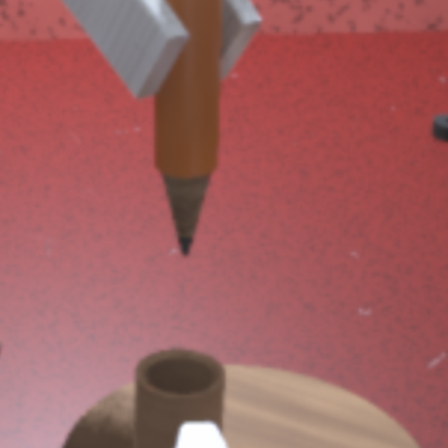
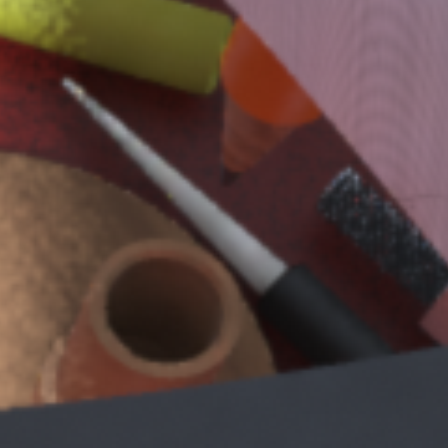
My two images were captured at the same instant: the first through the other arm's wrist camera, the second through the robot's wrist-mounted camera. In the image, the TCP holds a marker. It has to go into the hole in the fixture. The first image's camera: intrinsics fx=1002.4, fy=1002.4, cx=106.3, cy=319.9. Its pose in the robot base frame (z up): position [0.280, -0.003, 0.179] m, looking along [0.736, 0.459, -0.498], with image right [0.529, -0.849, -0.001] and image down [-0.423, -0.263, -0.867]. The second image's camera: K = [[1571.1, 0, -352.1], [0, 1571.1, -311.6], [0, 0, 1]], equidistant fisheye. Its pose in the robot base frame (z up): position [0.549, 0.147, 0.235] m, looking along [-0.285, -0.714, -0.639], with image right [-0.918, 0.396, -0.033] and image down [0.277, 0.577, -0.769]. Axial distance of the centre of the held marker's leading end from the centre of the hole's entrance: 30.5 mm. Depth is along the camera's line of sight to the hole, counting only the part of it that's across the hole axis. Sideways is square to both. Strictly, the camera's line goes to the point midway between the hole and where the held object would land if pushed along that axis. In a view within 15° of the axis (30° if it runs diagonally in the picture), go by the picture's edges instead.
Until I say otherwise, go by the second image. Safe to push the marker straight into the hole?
Yes. It's lined up and straight, so guide it straight in.

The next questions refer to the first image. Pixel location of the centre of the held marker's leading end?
(185, 255)

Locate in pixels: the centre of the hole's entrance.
(180, 372)

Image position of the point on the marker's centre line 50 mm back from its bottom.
(188, 24)

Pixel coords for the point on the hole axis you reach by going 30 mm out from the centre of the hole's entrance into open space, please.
(185, 257)

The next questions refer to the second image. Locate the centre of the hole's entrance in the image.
(166, 306)

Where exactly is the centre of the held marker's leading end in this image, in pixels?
(224, 182)

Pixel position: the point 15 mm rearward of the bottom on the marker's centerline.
(262, 108)

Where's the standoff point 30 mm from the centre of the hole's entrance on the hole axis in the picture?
(223, 186)

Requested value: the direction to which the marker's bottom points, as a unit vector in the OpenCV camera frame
[0.00, 0.77, 0.64]

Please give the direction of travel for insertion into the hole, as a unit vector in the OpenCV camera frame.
[0.03, 0.77, 0.64]

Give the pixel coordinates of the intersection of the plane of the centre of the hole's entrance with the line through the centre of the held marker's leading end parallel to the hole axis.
(166, 305)

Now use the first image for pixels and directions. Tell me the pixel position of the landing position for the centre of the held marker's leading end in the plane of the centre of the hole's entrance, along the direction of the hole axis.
(180, 373)
